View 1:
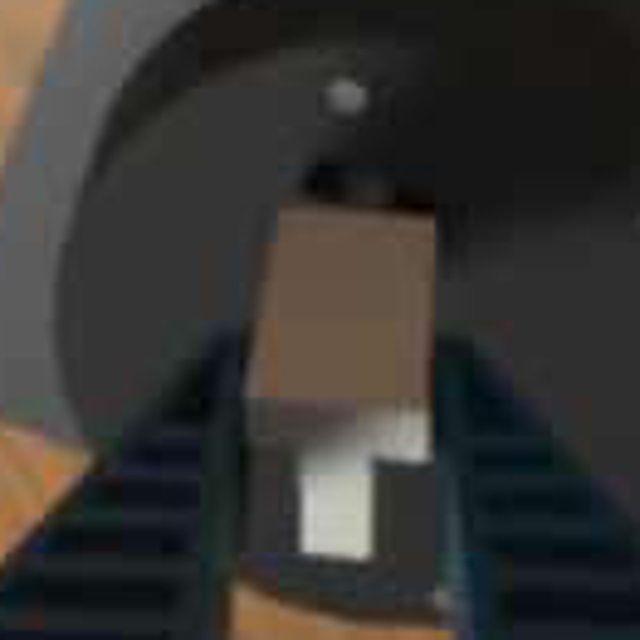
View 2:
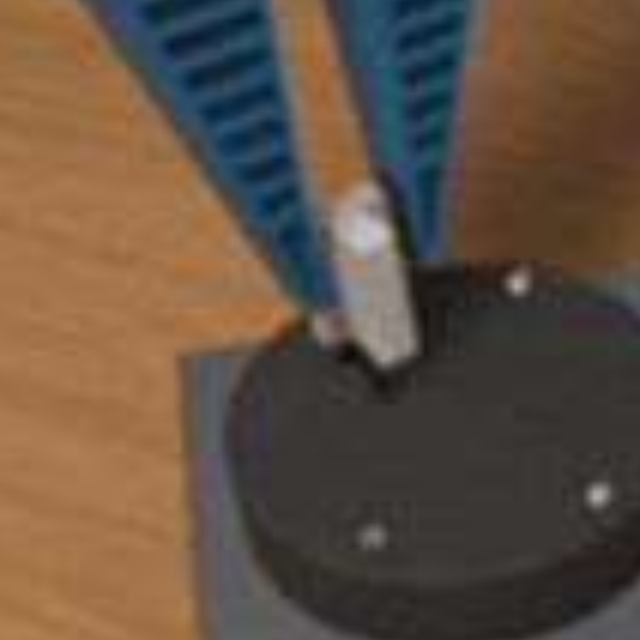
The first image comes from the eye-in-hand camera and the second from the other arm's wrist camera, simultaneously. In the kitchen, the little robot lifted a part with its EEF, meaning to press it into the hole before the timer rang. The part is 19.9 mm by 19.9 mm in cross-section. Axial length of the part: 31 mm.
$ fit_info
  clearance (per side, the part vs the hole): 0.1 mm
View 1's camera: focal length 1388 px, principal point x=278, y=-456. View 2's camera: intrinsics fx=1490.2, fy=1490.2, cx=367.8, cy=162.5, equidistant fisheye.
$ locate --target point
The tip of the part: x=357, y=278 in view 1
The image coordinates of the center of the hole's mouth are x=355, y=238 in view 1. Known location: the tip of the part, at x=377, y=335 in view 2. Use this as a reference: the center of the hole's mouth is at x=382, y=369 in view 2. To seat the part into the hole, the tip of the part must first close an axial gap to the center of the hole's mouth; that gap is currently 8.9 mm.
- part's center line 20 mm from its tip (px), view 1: x=344, y=401
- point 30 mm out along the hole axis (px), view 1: x=349, y=420
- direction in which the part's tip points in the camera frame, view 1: [0.13, -0.21, 0.97]
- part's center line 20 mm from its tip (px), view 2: x=360, y=263
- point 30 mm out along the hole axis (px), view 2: x=366, y=261
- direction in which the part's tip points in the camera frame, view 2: [0.18, 0.82, 0.55]
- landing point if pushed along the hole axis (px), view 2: x=382, y=365
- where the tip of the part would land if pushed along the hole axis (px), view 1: x=358, y=231
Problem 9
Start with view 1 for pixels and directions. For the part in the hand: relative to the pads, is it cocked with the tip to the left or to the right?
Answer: right
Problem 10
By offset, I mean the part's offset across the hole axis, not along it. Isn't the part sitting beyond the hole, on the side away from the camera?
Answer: No
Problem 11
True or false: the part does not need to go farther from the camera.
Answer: False
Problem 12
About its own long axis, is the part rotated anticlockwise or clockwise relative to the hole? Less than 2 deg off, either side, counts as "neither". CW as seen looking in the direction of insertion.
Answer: anticlockwise
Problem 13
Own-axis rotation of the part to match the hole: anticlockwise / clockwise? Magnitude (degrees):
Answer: 23 deg clockwise
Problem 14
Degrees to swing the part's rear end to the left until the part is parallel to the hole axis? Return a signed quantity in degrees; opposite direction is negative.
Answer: -3
